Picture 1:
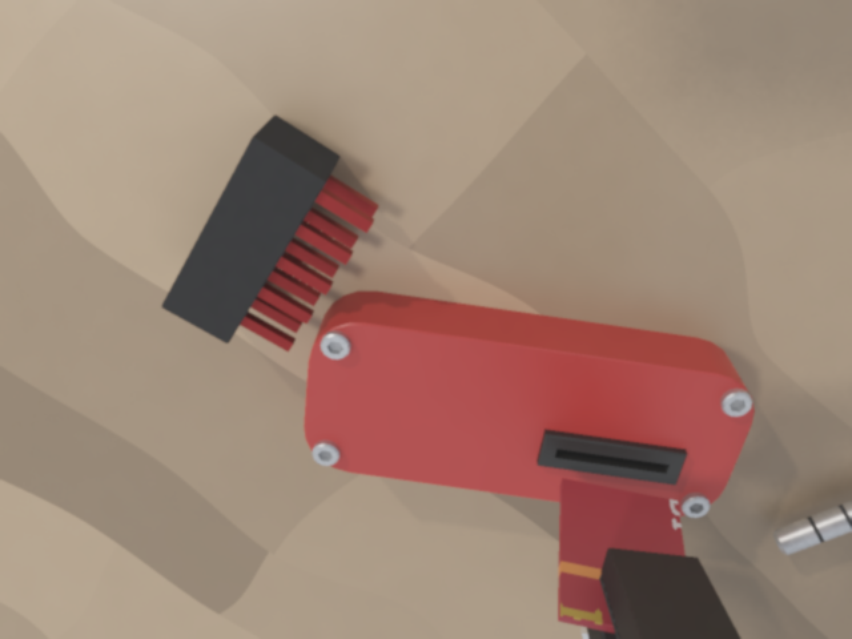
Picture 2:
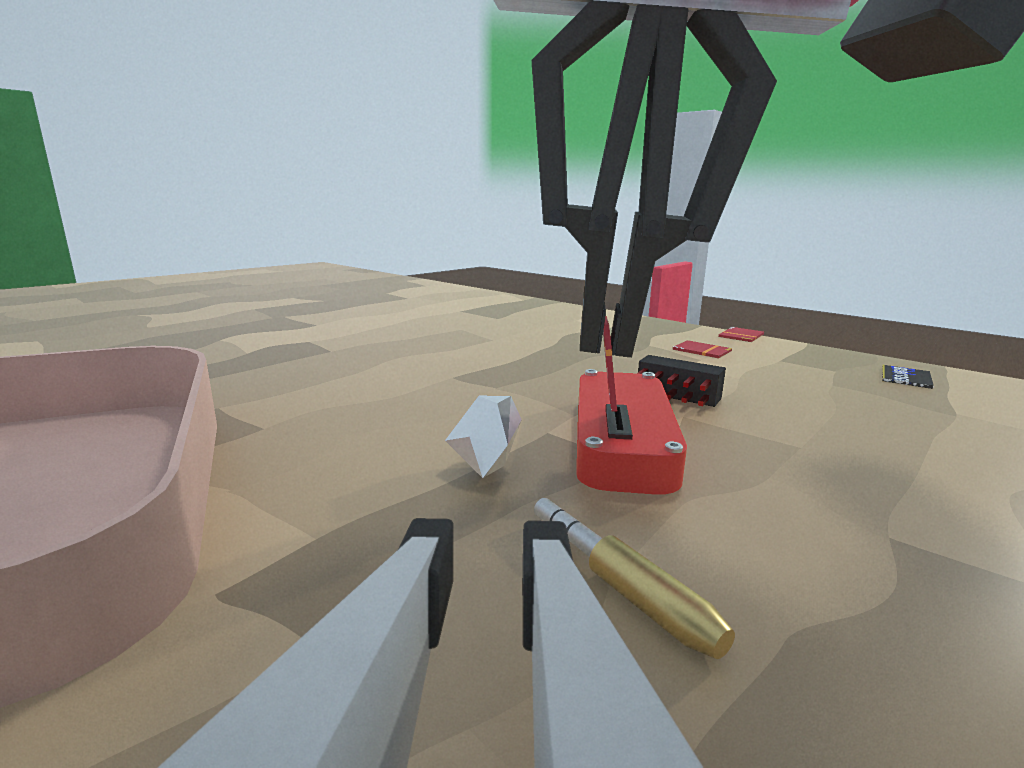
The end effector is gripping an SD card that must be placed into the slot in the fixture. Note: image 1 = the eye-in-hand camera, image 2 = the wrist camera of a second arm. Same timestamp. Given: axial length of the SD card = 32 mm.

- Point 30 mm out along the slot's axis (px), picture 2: [624, 343]
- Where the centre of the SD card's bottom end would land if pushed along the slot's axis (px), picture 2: [611, 418]
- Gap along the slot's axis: 6.5 mm
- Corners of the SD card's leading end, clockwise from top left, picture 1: [562, 477], [677, 500], [674, 506], [560, 483]
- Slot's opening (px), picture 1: [611, 461]
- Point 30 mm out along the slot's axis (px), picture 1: [639, 567]
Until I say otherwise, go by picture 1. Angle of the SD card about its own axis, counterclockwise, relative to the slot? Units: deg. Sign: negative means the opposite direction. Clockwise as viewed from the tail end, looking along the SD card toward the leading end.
0.0
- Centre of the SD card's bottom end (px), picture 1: [618, 492]
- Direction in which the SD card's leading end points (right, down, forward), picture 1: [0.15, -0.59, 0.80]
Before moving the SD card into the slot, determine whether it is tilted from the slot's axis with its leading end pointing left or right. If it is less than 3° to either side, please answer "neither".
Right
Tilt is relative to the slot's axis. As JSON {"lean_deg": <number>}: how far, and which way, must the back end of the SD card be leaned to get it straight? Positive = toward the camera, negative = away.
{"lean_deg": 6.1}
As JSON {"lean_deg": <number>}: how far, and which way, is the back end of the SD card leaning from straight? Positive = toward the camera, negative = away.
{"lean_deg": -6.1}
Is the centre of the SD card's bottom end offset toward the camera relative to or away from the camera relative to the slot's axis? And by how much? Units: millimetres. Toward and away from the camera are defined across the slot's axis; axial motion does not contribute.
Away, 2.8 mm
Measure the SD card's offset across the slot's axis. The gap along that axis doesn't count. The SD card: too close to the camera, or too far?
Too far
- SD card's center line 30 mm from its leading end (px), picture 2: [605, 325]
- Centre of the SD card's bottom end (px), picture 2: [612, 402]
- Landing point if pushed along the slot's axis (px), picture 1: [613, 471]
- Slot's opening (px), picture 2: [618, 417]
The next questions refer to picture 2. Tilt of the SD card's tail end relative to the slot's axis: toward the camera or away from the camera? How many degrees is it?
Away, 4.0°
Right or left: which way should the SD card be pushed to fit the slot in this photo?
It should be pushed to the right.
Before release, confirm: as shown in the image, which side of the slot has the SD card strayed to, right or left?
Left
